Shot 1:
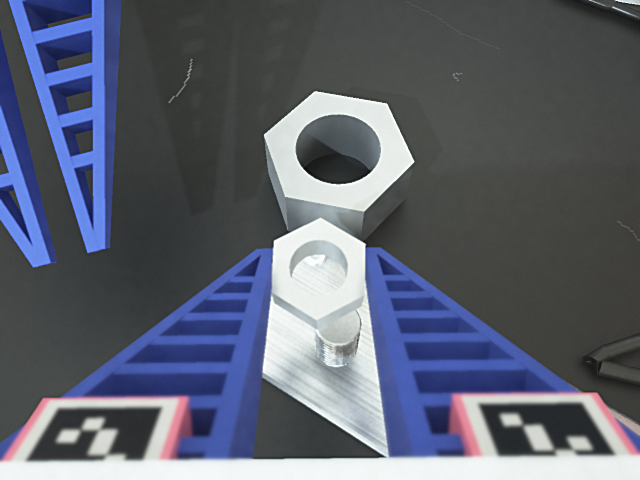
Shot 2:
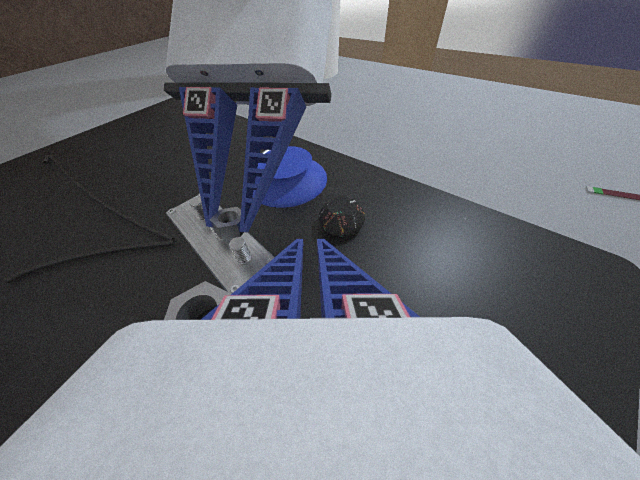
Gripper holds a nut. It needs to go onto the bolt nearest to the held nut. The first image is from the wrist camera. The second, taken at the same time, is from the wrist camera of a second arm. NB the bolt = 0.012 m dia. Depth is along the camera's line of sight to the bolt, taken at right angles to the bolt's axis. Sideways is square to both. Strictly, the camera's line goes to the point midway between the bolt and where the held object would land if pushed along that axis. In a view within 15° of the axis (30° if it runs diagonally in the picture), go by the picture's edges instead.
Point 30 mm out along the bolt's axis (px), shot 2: [221, 213]
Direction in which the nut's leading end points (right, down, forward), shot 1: [0.00, 0.33, 0.94]
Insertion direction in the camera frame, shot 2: [0.08, 0.64, 0.76]
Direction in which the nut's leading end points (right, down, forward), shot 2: [0.04, 0.74, 0.67]

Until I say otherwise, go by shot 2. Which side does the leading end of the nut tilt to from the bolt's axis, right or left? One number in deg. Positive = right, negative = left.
-5.9
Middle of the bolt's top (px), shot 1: [338, 322]

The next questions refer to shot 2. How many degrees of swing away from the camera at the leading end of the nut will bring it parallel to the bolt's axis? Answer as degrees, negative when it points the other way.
5.5

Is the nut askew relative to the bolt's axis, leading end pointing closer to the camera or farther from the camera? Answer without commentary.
Closer
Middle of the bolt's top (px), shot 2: [236, 243]
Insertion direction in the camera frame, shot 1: [0.00, 0.46, 0.89]

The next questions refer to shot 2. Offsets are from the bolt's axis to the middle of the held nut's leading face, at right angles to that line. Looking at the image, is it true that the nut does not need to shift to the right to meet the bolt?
Yes

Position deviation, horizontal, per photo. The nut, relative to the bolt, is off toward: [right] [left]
Right
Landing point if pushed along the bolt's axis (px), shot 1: [318, 312]
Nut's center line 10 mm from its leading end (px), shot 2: [228, 216]
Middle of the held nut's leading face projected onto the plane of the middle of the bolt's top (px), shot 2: [241, 247]
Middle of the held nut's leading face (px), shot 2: [232, 229]
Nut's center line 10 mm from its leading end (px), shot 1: [318, 267]
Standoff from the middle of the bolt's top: 19 mm
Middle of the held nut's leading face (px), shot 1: [318, 280]

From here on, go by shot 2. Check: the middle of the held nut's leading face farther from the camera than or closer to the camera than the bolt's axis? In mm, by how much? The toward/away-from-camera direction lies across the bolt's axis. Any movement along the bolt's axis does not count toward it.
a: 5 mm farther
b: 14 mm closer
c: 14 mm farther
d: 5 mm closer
d

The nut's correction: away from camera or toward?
Away from the camera.
